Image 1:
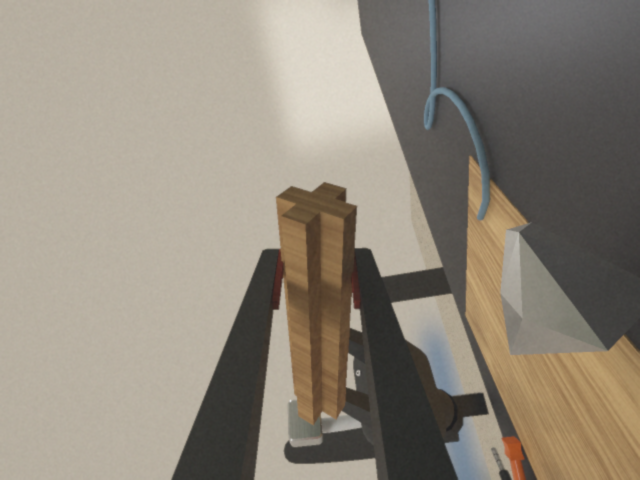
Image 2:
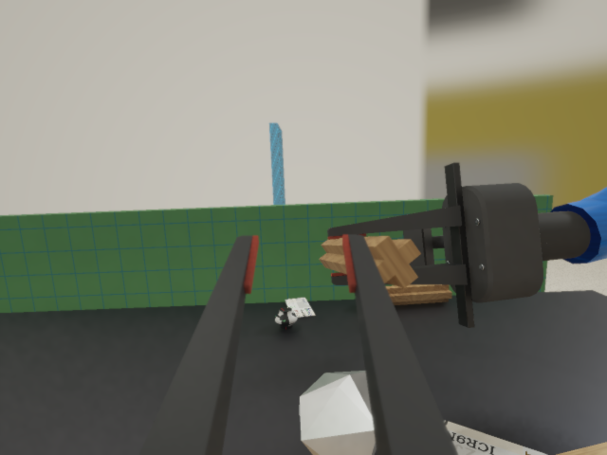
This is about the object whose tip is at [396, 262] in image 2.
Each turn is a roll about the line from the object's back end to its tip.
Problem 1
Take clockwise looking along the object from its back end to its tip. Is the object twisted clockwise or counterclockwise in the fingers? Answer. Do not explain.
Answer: Clockwise
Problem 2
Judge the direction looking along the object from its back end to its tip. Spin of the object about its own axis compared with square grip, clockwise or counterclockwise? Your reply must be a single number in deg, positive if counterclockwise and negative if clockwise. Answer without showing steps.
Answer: -32
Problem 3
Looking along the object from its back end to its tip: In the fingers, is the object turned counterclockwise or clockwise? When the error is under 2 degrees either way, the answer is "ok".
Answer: Clockwise
